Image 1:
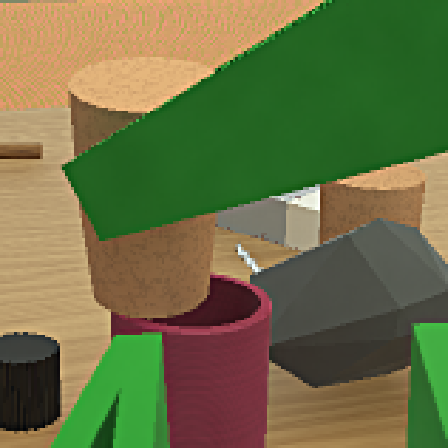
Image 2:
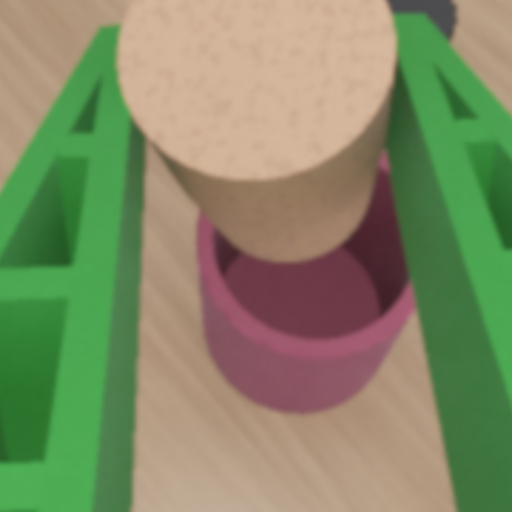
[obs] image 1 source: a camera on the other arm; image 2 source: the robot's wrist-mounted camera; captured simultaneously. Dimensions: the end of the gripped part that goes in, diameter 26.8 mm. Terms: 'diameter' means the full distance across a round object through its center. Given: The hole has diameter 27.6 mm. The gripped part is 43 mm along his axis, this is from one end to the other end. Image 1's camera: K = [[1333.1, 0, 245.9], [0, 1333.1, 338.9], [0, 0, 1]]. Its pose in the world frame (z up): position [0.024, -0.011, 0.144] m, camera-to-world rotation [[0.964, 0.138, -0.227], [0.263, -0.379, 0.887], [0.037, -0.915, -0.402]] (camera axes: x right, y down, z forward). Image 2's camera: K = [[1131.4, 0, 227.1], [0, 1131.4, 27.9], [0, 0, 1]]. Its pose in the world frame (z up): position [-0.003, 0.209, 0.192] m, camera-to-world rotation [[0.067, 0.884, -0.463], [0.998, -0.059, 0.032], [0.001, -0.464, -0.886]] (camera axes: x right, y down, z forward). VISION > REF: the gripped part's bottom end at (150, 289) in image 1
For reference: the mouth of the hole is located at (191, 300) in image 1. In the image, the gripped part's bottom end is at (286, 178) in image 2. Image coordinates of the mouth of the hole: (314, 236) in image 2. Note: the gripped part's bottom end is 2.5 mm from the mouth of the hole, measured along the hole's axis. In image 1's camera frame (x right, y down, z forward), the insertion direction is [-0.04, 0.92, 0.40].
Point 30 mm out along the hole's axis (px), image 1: (194, 153)
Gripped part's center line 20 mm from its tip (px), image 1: (149, 196)
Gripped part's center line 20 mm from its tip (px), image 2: (273, 125)
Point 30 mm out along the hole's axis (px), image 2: (333, 154)
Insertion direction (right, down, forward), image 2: [0.00, 0.46, 0.89]
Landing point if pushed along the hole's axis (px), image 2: (286, 185)
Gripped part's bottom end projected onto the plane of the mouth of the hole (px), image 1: (150, 300)

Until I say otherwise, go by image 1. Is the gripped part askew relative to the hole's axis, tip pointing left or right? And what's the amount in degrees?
1° right

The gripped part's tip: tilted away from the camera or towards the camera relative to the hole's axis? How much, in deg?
7° away

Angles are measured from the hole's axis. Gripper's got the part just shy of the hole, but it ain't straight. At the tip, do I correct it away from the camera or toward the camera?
Toward

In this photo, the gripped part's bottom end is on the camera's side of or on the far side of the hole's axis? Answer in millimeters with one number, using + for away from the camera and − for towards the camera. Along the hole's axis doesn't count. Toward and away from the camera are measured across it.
-0.7

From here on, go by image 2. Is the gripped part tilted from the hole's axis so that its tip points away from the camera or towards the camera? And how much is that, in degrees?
3° away

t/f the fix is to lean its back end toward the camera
false
